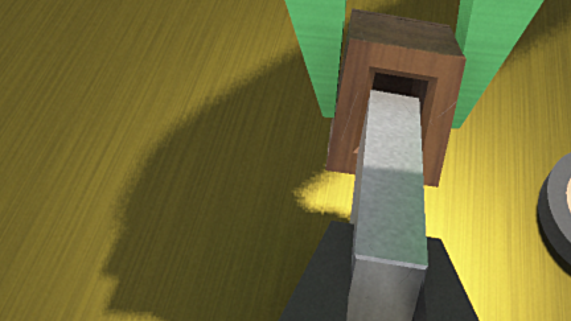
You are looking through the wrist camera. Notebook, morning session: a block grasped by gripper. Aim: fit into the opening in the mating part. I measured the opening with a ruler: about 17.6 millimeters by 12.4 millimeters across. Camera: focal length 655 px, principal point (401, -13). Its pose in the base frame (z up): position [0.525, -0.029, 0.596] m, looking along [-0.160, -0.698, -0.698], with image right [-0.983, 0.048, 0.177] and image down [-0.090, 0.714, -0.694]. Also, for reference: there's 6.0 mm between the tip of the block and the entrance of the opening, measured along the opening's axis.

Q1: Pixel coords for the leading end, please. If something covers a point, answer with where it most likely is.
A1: (388, 125)

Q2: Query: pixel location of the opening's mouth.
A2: (395, 115)

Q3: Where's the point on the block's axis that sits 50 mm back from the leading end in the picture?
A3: (381, 301)

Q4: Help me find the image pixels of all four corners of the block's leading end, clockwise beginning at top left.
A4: (372, 91), (416, 98), (403, 158), (360, 150)

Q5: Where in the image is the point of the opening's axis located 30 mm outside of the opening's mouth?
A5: (402, 179)

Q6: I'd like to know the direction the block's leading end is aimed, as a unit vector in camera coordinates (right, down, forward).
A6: [0.00, -0.31, 0.95]

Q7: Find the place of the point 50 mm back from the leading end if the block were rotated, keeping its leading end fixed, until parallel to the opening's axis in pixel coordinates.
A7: (400, 266)

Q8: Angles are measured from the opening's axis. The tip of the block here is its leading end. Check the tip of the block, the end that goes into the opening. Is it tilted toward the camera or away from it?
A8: Toward the camera

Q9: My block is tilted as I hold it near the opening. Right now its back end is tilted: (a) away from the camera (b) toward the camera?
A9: a

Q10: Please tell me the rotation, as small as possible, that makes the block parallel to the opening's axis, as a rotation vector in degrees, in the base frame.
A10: [7, -2, 2]

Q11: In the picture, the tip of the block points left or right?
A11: right

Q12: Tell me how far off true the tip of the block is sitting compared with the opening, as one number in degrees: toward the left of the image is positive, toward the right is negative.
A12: -3.9°

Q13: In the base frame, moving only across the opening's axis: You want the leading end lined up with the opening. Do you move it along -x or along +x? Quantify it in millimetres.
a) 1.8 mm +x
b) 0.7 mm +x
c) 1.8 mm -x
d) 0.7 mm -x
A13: c

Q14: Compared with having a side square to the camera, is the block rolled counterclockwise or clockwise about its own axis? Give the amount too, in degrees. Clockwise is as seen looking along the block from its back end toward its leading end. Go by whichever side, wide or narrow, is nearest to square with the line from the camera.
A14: Clockwise, 8.8 deg

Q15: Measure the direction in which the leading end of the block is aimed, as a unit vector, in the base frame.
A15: [-0.12, -0.89, -0.45]
